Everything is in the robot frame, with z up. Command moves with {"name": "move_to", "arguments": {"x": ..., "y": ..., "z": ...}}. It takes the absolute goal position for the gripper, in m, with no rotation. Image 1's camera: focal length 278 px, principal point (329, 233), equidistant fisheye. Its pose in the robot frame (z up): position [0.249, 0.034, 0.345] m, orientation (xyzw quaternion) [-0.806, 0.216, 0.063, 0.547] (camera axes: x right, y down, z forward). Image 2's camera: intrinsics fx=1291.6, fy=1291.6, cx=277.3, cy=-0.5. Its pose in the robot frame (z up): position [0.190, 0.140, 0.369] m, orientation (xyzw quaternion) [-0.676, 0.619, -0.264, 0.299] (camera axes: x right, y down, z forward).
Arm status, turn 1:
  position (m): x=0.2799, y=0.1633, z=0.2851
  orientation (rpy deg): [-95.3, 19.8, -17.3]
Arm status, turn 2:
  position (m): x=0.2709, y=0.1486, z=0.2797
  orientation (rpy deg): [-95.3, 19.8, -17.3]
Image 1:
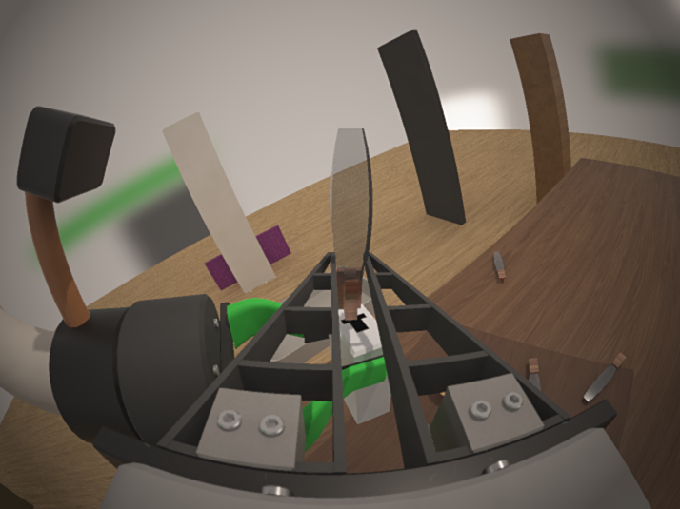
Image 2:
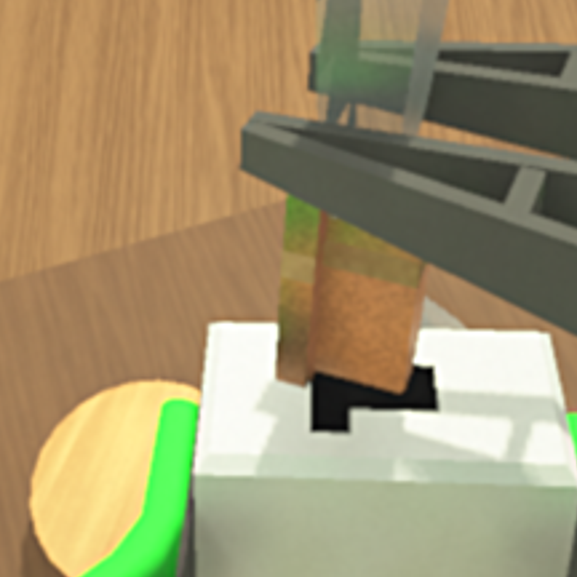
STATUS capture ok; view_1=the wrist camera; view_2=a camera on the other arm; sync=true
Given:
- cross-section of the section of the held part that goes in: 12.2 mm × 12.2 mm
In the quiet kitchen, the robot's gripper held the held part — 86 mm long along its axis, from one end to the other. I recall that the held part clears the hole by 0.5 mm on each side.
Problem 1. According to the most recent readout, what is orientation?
[-95.3, 19.8, -17.3]
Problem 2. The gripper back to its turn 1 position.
{"name": "move_to", "arguments": {"x": 0.2799, "y": 0.1633, "z": 0.2851}}
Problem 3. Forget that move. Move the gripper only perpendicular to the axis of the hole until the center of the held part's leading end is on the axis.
{"name": "move_to", "arguments": {"x": 0.2737, "y": 0.1461, "z": 0.2789}}
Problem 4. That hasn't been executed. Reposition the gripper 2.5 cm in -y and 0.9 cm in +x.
{"name": "move_to", "arguments": {"x": 0.2799, "y": 0.1236, "z": 0.2797}}
